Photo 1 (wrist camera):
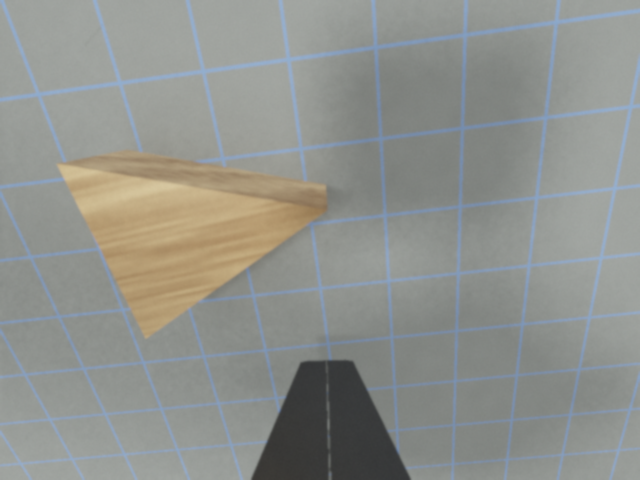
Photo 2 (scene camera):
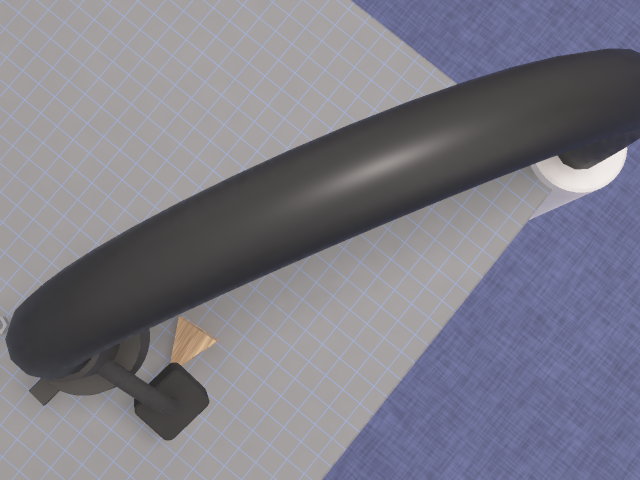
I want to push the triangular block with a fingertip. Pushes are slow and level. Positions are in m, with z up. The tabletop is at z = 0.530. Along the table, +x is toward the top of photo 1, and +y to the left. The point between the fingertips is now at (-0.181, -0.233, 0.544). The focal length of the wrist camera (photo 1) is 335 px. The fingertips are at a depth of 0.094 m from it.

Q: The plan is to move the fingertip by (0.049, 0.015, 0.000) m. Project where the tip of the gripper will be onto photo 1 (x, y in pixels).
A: (261, 203)

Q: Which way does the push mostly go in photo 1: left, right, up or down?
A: up

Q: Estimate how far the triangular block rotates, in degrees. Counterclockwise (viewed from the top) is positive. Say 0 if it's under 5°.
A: 39
